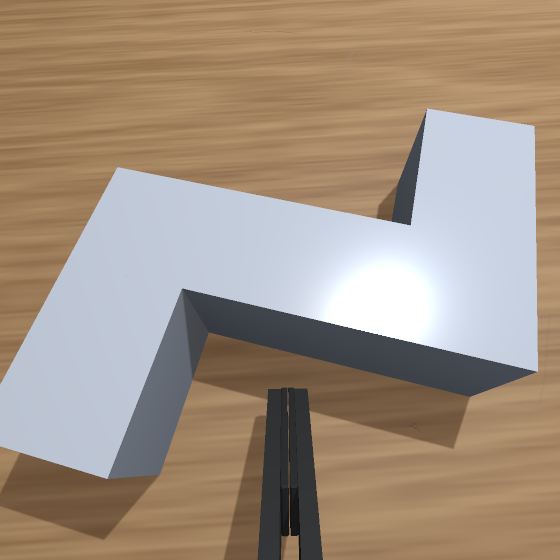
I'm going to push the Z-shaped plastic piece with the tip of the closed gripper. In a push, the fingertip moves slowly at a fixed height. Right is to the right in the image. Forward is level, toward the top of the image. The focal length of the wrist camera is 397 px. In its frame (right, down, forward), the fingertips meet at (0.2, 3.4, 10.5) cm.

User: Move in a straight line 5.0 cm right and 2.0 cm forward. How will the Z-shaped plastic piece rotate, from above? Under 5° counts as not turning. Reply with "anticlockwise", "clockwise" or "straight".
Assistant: anticlockwise

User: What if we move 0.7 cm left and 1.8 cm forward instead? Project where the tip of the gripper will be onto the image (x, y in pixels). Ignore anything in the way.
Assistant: (263, 342)

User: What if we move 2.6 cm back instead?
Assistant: (289, 520)

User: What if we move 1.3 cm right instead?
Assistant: (337, 408)

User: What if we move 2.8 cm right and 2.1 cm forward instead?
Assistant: (384, 332)
